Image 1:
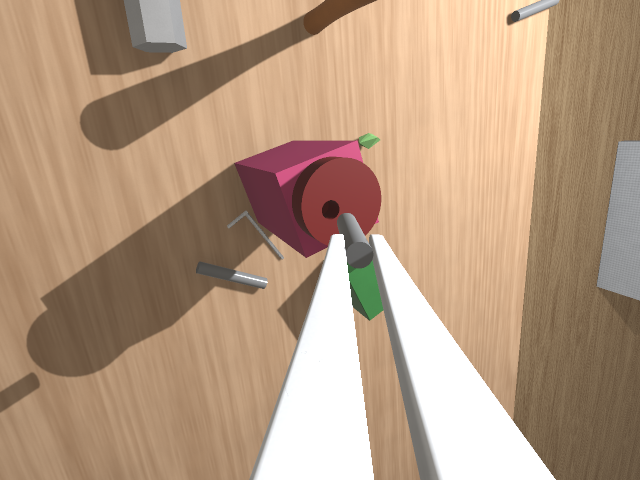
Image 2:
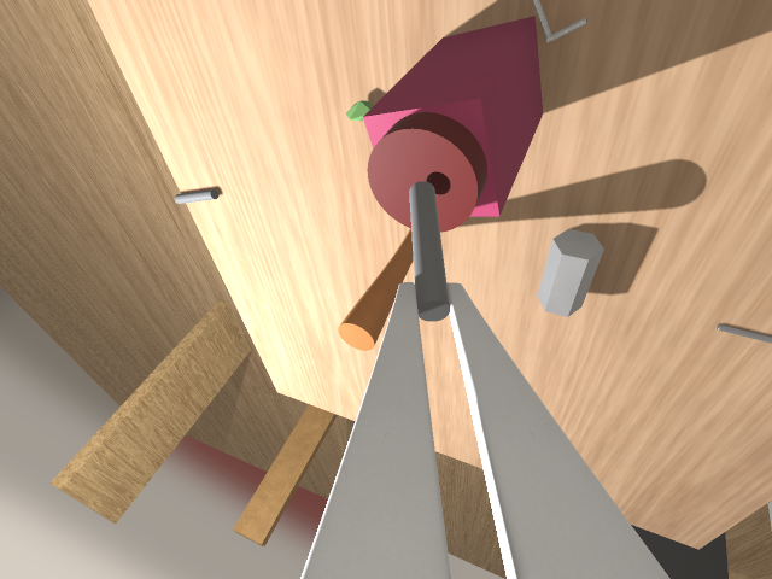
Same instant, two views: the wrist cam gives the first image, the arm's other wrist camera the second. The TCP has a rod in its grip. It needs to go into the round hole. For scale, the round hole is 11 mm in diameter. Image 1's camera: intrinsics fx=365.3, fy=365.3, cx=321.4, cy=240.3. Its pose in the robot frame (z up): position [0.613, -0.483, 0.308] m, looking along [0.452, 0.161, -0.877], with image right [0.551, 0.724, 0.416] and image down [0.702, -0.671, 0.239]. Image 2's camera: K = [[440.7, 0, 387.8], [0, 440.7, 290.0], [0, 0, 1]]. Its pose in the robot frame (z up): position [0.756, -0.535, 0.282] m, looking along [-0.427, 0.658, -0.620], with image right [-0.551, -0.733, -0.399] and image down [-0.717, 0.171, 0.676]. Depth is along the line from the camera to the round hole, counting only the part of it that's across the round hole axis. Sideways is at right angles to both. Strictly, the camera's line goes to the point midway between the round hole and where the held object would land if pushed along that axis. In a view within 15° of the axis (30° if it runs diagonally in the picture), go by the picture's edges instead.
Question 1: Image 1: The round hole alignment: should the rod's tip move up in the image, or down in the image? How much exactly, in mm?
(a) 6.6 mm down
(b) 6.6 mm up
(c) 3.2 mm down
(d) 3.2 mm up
d

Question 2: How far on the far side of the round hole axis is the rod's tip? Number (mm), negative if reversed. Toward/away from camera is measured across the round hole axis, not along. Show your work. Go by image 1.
Image 1: tip at (346, 222), round hole at (330, 209)
Image 2: tip at (422, 192), round hole at (438, 183)
Let g be the gap along the axis, d the offset away from image 1's camera, and s the offset downward in image 1
s ≈ 3.2 mm
In image 1 it looks 10.1 mm out along the axis: 0.47 g + 0.88 d - 0.01 s = 10.1
In image 2 it looks 6.2 mm out along the axis: 0.6 g - 0.02 d - 0.8 s = 6.2
Solving: g = 14.7 mm, d = 3.7 mm
So: 3.7

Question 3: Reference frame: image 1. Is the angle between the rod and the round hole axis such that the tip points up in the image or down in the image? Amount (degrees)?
up, 9 degrees

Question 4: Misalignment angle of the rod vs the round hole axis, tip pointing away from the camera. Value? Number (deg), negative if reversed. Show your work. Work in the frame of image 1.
Tip at (346, 222)
50 mm back along its center line: (356, 247)
If it were straight, that would be at (404, 246)
The difference has a component of 37.6 px towards the camera
At about 2.0 px/mm, that's 37.6 / 2.0 = 18.8 mm
Its tail end leans asin(18.8 / 50) = 22° that way, so its tip points away from the camera
So: 22

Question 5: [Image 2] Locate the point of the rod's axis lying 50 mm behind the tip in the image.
(430, 285)

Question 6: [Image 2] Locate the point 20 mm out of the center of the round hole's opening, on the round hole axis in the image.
(421, 210)

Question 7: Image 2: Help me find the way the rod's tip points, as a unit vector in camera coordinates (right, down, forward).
[-0.01, -0.75, 0.66]

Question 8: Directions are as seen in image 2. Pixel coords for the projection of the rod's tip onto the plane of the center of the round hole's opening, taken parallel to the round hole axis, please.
(434, 173)

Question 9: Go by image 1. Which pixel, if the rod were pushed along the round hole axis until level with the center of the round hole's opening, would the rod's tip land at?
(334, 217)

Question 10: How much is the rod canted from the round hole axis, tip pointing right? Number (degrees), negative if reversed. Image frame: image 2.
-22
